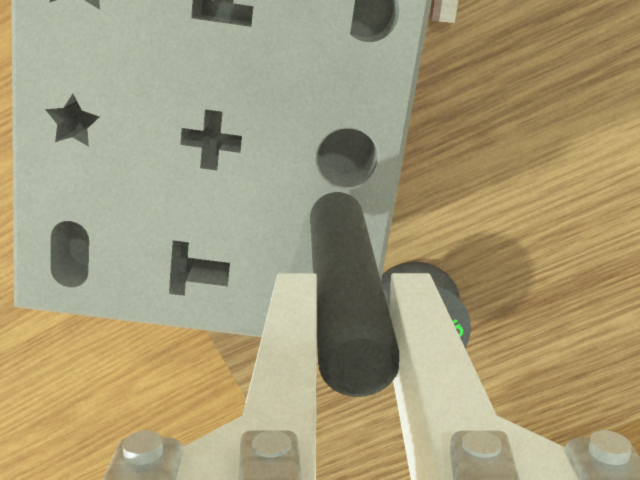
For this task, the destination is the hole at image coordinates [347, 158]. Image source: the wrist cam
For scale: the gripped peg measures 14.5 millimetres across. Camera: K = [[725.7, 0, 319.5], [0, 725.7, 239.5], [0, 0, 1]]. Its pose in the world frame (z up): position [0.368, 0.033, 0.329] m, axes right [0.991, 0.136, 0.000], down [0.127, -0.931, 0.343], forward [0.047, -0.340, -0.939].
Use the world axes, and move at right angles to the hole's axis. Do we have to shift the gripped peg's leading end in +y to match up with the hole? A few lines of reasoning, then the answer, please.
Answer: Move right ≈ 4.6 mm, along [0.97, 0.24, 0.00]
Move away from the camera ≈ -13.6 mm, along [0.24, -0.97, 0.00]
y: 4.6 × 0.24 + -13.6 × -0.97 = 14.3 mm
=> yes
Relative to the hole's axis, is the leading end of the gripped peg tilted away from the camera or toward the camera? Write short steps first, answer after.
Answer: If it were straight, the gripped peg would be seen about 18° from end-on
It's seen about 20° from end-on
Its tail end leans 20 - 18 = 2° away from the camera, so its leading end points toward the camera
=> toward
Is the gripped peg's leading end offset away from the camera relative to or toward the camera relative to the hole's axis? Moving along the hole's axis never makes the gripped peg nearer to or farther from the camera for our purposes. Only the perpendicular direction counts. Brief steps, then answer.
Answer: Leading end at (336, 215), hole at (347, 158)
Gap along the axis ≈ 7.2 mm
Pushed straight in, it lands at (335, 207)
Its miss has a component of 47.2 px away from the camera
Scale that way ≈ 3.47 px/mm
Offset = 47.2 / 3.47 = 13.6 mm
=> away
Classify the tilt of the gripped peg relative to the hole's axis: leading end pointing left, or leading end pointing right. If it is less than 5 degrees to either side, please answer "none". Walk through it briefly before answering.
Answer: Leading end at (336, 215)
50 mm back along its center line: (349, 296)
If it were straight, that would be at (341, 290)
The difference has a component of 7.0 px right
At about 4.82 px/mm, that's 7.0 / 4.82 = 1.5 mm
Its tail end leans asin(1.5 / 50) = 2° that way, so its leading end points left
=> none
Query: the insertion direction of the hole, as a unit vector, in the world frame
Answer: [0.00, 0.00, -1.00]
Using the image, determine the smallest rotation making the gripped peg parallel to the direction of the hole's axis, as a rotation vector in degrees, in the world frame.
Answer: [-1, -2, 0]
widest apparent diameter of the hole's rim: 61 px
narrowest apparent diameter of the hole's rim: 59 px
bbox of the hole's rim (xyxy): [317, 128, 377, 187]
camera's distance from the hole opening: 20.1 cm
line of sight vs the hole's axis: 14 degrees
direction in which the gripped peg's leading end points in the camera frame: [-0.03, -0.37, 0.93]
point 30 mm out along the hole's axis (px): (352, 188)
